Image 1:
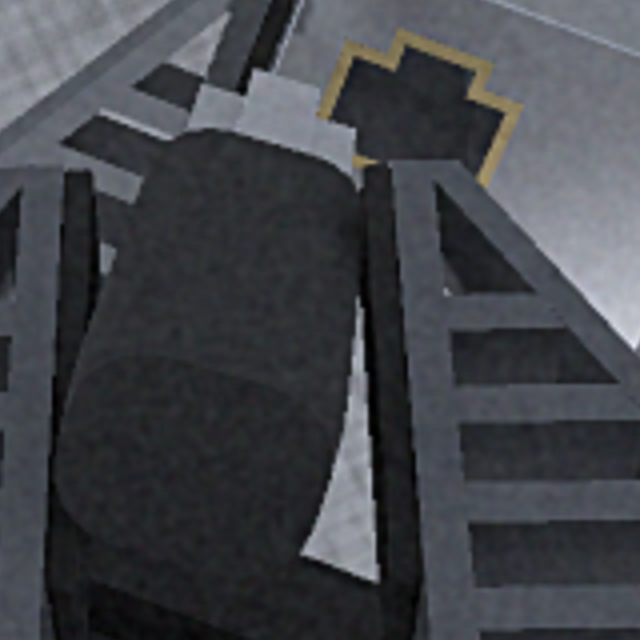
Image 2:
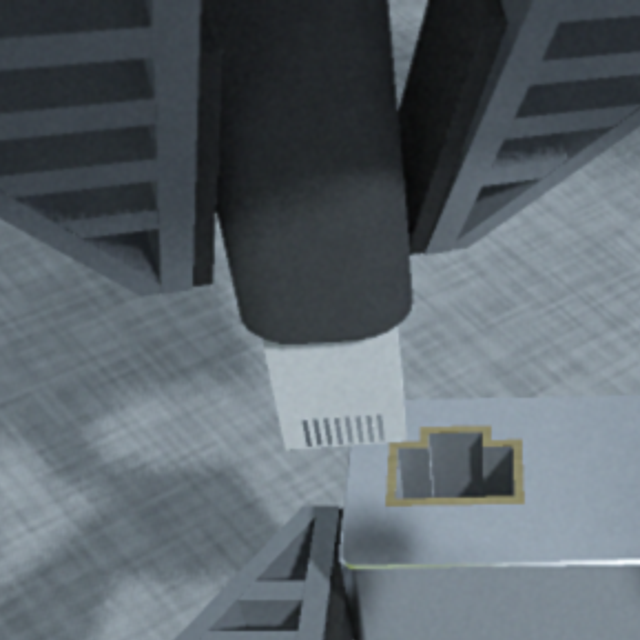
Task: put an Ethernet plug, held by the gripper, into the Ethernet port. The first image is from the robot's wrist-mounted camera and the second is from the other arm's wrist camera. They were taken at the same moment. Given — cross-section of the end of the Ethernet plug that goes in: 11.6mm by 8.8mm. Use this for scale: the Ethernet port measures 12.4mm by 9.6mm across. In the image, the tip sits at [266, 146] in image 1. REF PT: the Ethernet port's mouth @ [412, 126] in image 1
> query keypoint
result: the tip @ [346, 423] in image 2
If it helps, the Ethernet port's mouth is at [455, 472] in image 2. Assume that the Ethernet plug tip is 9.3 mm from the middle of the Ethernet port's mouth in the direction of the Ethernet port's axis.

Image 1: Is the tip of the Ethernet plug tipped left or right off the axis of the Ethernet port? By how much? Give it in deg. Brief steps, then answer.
Tip at [266, 146]
30 mm back along its center line: [226, 319]
If it were straight, that would be at [226, 319]
The difference has a component of 0.0 px left
At about 16.62 px/mm, that's 0.0 / 16.62 = 0.0 mm
Its back end leans asin(0.0 / 30) = 0° that way
=> 0 degrees

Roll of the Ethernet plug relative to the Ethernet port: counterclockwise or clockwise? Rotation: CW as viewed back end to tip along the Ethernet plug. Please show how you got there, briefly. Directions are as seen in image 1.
Across its tip, its midline runs from [190, 123] to [343, 168]
Matched to the Ethernet port, that would run from [192, 118] to [341, 174]
So it's rolled about 4° counterclockwise
=> Counterclockwise

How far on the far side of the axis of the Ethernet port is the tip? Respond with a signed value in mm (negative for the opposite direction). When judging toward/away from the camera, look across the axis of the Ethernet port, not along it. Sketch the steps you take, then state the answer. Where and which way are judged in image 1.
Image 1: tip at [266, 146], Ethernet port at [412, 126]
Image 2: tip at [346, 423], Ethernet port at [455, 472]
Let g be the gap along the axis, d the offset away from image 1's camera, and s the offset to the right in image 1
s ≈ -10.5 mm
In image 1 it looks 1.9 mm out along the axis: 0.34 g + 0.94 d + 0.09 s = 1.9
In image 2 it looks 5.3 mm out along the axis: 0.69 g - 0.71 d + 0.13 s = 5.3
Solving: g = 9.3 mm, d = -0.3 mm
=> -0.3

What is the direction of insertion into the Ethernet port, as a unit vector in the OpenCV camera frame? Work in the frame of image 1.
[0.10, -0.44, 0.89]

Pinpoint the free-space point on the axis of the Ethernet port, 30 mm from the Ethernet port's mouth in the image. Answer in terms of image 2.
[441, 228]

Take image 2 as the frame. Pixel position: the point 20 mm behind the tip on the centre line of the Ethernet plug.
[320, 251]

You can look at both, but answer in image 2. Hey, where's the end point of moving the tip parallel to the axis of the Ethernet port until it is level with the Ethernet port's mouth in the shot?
[356, 488]

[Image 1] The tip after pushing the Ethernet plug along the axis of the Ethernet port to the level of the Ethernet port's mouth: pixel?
[276, 104]
